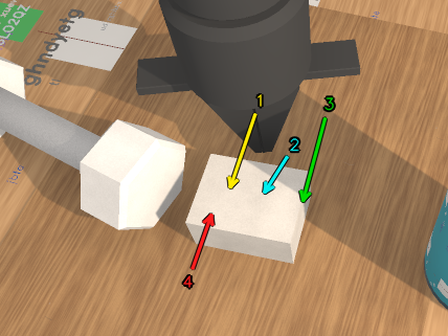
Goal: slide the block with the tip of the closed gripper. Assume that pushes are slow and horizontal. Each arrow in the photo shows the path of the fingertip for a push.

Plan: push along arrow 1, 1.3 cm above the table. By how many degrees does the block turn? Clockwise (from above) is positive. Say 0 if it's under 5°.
-21
